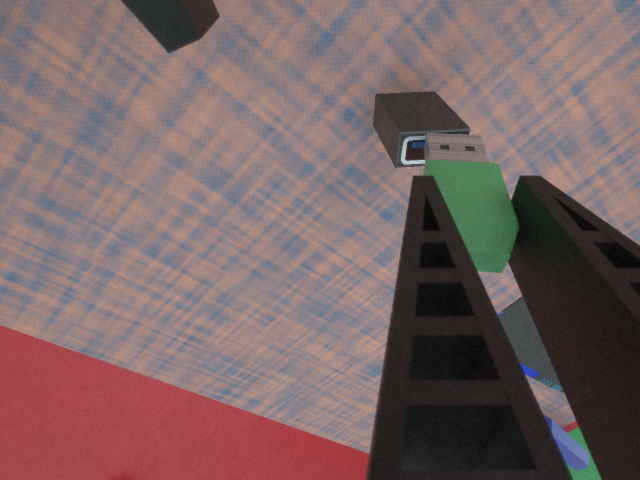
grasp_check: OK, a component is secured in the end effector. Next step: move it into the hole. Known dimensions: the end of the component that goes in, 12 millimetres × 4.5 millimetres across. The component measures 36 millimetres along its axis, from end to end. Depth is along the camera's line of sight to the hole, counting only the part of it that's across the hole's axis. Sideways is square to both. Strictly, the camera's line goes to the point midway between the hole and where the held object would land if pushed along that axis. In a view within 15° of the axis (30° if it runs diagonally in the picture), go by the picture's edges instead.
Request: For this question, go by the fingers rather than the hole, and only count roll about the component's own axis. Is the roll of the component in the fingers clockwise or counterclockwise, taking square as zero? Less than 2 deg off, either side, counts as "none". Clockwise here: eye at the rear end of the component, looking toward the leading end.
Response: none

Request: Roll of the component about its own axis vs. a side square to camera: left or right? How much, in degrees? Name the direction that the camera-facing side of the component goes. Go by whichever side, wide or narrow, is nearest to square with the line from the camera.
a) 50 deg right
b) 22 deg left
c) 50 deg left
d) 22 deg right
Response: d

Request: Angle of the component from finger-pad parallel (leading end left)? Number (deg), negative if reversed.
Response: -6

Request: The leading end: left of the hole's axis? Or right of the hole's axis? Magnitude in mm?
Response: 4.2 mm right

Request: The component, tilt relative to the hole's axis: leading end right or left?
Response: right

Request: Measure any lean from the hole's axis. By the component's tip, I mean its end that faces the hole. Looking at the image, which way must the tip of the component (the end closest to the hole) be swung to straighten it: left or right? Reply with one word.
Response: left
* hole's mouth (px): (432, 149)
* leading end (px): (451, 142)
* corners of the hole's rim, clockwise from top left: (407, 140), (461, 137), (456, 157), (404, 160)
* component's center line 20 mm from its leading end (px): (463, 199)
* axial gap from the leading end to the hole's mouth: 1.6 mm
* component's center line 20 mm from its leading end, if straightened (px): (490, 188)
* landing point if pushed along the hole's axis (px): (449, 139)
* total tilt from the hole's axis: 15 deg
